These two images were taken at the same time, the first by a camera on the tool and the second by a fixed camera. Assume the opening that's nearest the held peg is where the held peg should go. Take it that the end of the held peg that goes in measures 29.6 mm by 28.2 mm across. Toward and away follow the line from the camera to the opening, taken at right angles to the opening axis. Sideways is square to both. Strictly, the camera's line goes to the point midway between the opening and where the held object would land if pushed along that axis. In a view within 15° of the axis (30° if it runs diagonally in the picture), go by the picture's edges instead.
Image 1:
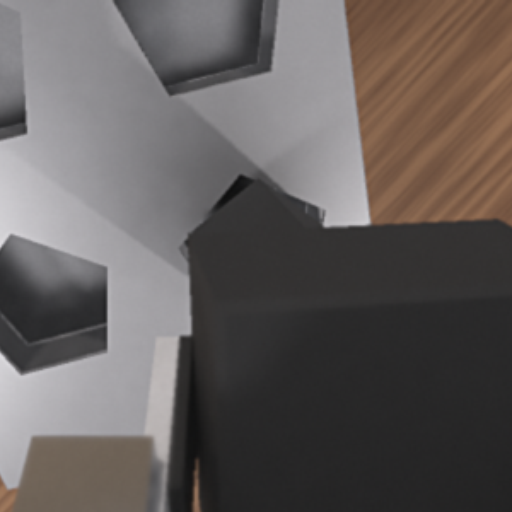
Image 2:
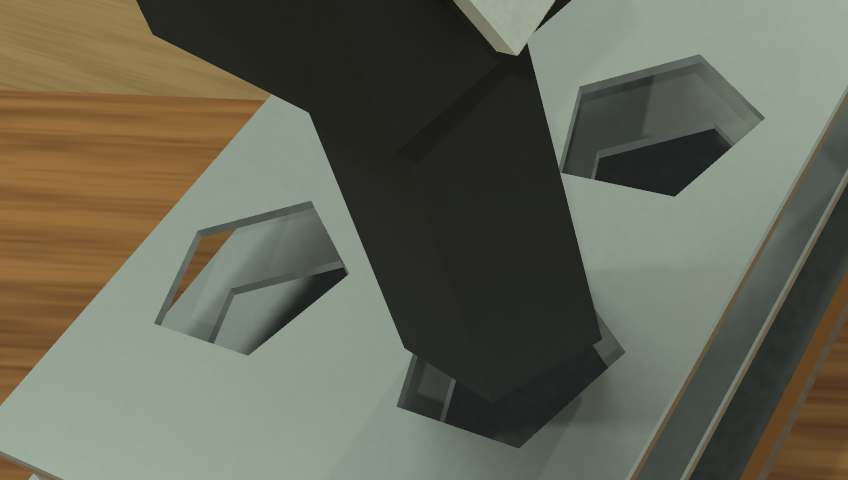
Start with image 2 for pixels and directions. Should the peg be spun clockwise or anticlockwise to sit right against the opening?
anticlockwise
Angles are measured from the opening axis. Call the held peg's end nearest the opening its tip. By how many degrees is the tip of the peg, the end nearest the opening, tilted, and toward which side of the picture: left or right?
2° to the left
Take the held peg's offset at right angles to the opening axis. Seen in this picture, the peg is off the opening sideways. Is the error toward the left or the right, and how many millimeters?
Toward the right, 1.6 mm
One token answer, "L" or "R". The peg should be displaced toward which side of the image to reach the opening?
L
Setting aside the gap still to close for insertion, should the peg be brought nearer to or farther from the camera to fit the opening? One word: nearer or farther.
nearer
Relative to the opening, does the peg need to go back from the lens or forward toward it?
Forward toward the lens, 1.7 mm.
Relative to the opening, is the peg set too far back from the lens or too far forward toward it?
Too far back from the lens, 1.7 mm.
